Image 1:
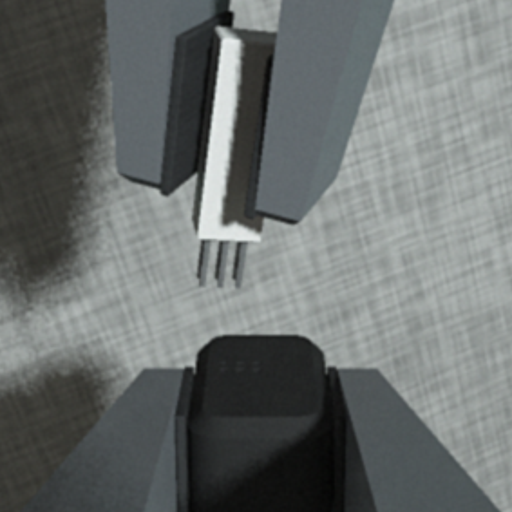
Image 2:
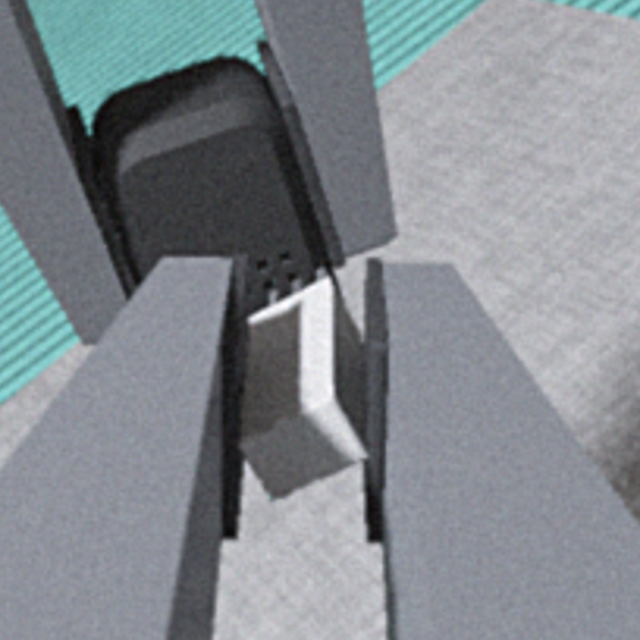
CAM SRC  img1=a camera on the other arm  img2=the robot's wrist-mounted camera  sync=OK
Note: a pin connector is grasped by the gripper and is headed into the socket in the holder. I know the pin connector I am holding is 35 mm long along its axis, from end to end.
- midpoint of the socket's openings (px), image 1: [239, 366]
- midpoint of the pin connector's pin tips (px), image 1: [218, 282]
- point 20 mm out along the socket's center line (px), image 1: [238, 237]
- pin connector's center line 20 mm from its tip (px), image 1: [236, 148]
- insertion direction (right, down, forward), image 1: [0.00, 0.94, 0.35]
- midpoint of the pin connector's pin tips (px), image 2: [305, 294]
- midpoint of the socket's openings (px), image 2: [266, 276]
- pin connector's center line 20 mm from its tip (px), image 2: [303, 376]
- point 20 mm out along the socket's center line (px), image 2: [298, 365]
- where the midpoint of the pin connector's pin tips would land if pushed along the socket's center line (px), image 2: [281, 233]
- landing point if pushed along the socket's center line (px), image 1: [219, 377]
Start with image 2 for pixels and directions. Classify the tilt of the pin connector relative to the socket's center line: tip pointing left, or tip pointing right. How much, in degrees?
8° right
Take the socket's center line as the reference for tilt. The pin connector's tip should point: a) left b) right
a
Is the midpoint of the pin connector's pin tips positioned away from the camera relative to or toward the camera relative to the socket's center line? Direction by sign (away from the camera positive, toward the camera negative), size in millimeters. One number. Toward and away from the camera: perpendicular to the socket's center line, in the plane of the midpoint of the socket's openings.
-4.1
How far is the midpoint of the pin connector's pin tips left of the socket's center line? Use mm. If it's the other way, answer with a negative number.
-2.9
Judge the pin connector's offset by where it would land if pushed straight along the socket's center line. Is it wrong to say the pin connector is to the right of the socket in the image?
No
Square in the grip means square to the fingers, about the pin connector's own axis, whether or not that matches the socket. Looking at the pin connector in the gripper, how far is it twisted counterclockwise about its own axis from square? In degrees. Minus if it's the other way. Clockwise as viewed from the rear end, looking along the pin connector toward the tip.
29
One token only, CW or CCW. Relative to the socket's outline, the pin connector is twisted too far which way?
CCW
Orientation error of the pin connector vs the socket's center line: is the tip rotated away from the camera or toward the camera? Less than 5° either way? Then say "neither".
away
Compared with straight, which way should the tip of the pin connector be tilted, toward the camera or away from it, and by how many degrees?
Toward the camera, 8°
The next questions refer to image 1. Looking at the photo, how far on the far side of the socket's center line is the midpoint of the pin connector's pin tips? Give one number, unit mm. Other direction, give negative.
-4.1
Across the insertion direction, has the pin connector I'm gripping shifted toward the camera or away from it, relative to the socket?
It has shifted toward the camera.
